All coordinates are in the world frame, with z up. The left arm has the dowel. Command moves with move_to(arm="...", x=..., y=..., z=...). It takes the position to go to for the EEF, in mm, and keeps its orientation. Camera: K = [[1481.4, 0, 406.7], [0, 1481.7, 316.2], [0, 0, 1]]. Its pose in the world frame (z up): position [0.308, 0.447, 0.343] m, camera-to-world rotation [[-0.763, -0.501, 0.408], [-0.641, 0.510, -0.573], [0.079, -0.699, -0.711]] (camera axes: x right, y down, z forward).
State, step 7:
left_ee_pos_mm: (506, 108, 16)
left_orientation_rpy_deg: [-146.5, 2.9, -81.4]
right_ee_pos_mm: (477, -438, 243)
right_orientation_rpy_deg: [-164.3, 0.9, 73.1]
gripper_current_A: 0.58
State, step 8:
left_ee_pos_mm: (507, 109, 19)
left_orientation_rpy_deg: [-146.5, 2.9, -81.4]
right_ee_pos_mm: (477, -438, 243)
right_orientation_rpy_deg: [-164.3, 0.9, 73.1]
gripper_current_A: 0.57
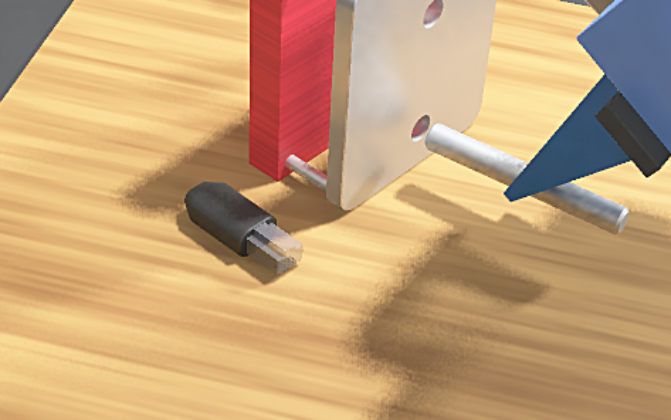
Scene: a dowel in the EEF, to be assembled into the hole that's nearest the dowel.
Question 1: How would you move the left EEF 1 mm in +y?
move_to(arm="left", x=507, y=110, z=19)
